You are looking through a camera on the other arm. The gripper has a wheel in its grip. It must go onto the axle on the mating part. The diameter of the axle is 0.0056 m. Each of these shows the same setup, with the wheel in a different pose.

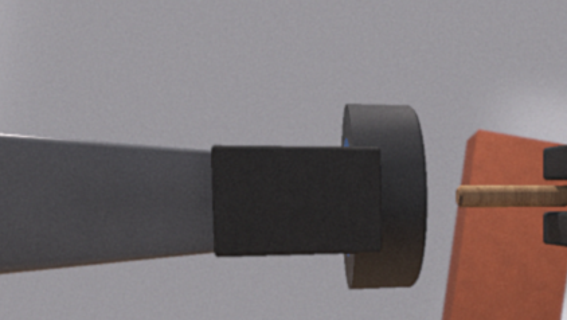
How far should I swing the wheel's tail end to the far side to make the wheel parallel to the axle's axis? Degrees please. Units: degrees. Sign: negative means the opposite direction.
0.0
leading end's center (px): (410, 197)

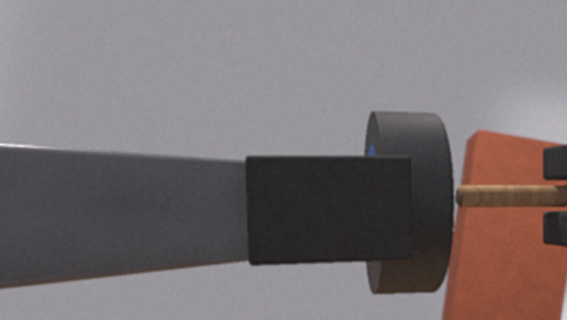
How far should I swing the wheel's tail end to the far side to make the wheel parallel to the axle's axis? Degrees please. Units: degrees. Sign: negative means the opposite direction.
-0.1
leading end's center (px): (434, 203)

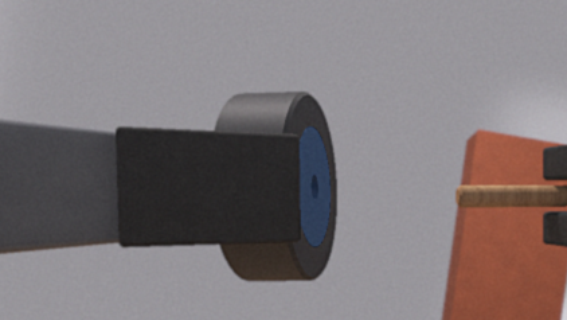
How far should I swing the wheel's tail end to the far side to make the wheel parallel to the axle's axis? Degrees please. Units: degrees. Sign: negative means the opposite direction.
-17.6
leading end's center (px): (314, 187)

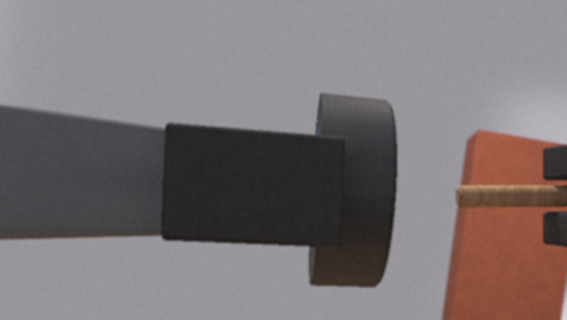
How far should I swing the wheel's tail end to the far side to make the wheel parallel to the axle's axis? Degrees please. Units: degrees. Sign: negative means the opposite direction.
1.2
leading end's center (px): (381, 194)

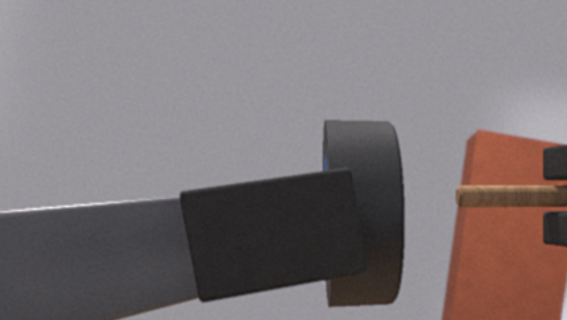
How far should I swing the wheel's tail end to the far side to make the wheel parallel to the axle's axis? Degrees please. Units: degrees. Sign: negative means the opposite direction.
0.0
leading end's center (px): (390, 213)
